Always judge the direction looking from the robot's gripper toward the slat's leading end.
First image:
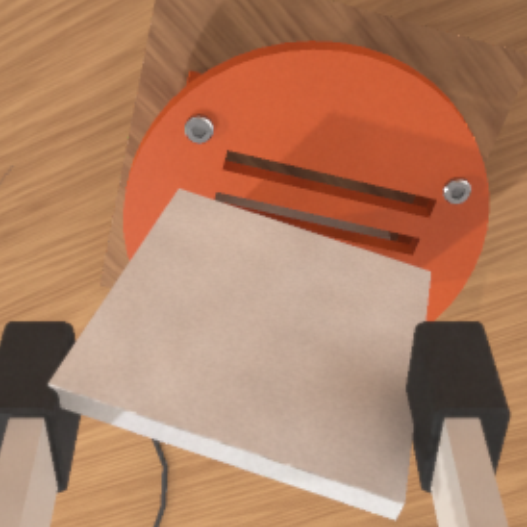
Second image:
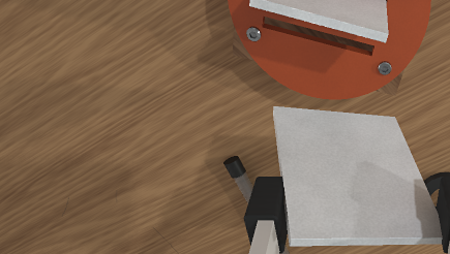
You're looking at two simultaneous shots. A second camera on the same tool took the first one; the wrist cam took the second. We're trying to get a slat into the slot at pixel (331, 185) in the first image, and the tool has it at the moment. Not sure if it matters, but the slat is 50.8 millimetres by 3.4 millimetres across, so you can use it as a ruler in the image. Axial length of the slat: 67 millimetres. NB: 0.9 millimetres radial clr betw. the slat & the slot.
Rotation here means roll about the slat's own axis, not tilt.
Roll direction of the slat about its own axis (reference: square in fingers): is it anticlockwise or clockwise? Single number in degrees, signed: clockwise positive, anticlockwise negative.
+14
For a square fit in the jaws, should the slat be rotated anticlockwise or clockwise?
Anticlockwise
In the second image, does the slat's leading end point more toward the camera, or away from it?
Away
